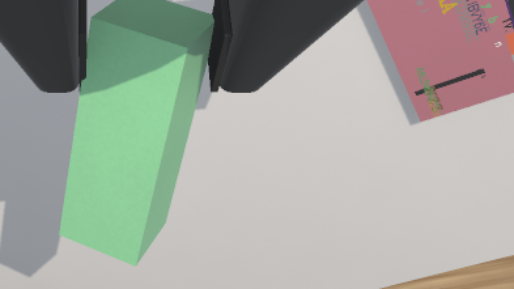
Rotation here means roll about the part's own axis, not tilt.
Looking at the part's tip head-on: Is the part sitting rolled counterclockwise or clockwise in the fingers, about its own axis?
Counterclockwise
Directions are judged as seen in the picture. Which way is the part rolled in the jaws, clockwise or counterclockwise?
Clockwise
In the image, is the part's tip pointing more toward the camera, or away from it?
Away
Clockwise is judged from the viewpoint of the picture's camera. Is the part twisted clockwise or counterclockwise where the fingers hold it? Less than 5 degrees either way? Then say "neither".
Clockwise
